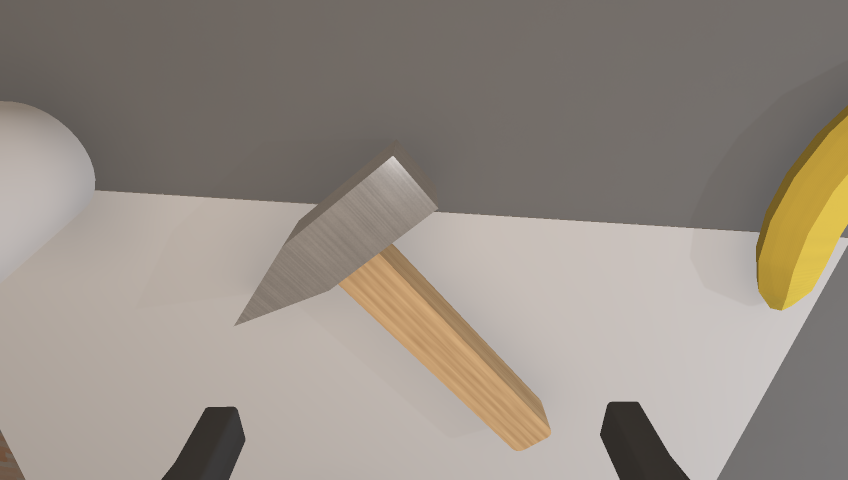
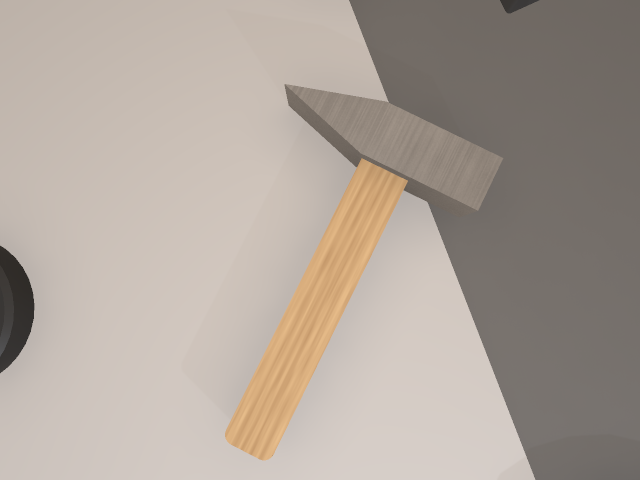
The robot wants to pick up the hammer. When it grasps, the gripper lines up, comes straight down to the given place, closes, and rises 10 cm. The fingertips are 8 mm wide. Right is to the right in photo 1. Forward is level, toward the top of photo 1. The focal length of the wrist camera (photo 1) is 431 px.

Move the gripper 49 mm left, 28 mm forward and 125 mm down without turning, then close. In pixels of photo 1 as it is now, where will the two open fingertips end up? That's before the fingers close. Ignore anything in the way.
(224, 156) and (402, 154)

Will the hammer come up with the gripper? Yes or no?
No

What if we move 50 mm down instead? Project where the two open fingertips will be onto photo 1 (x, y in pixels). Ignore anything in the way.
(298, 298) and (544, 295)

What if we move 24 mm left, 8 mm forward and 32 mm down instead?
(193, 310) and (481, 307)

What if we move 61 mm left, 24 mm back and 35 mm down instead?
(104, 389) and (358, 385)
